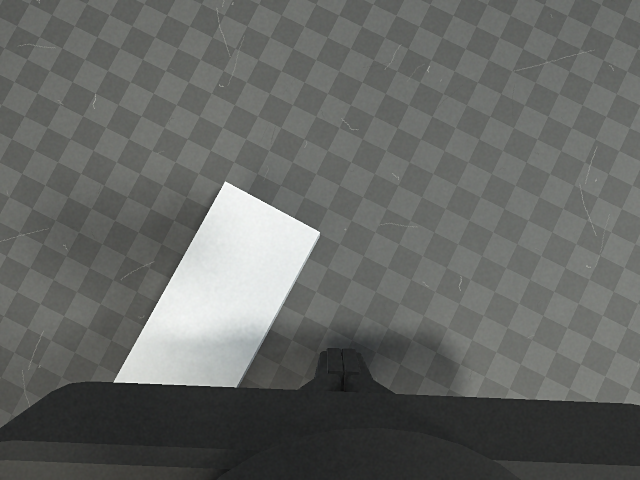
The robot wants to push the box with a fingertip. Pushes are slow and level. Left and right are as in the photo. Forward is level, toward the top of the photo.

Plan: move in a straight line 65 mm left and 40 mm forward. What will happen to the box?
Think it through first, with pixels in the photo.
The push goes from (339, 380) to (173, 275).
In the photo, it goes mostly left.
The center of mass is at (213, 324).
The push's line passes above the center of mass.
Pushing left, above the center of mass, turns it counterclockwise.
Answer: It slides, and turns counterclockwise by about 25° (seen from above).
